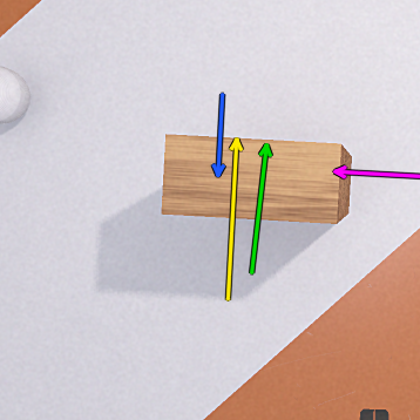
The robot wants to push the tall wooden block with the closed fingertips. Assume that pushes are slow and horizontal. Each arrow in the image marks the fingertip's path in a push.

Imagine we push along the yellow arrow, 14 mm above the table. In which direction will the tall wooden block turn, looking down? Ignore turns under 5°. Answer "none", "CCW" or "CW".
CW

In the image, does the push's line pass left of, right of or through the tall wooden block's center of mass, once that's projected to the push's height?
Left of it

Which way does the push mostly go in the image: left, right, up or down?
up
